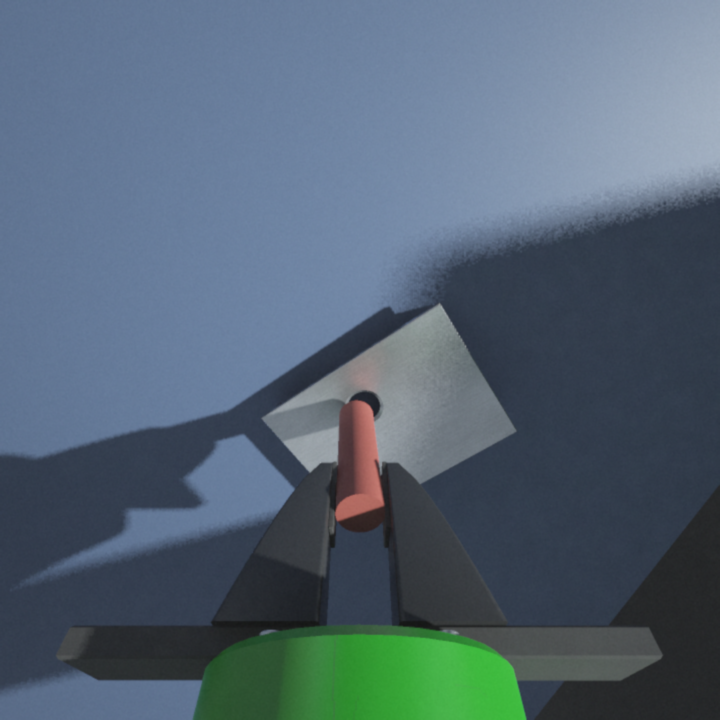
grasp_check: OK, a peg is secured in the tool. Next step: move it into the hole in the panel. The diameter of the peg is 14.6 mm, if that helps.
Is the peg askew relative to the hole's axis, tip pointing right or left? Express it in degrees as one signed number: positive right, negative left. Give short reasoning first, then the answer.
Tip at (356, 415)
50 mm back along its center line: (359, 499)
If it were straight, that would be at (357, 497)
The difference has a component of 2.1 px right
At about 3.26 px/mm, that's 2.1 / 3.26 = 0.6 mm
Its rear end leans asin(0.6 / 50) = 1° that way, so its tip points left
Final answer: -1
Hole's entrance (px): (364, 407)
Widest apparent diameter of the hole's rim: 33 px
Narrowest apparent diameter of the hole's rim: 29 px
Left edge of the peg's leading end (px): (339, 416)
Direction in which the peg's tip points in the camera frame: [-0.03, -0.37, 0.93]
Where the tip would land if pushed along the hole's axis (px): (355, 407)
